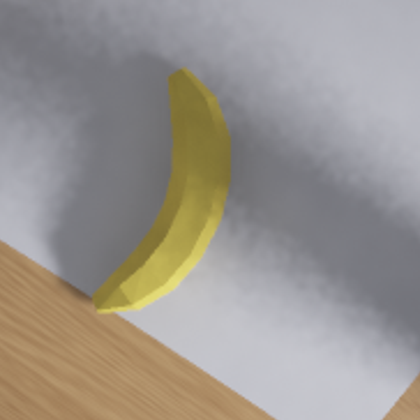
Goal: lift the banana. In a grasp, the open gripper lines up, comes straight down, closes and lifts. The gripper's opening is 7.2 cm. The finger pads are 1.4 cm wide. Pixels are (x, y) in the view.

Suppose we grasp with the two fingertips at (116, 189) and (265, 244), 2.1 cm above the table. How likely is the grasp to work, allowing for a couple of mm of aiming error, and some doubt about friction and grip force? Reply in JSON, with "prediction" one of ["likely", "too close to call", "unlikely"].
{"prediction": "too close to call"}
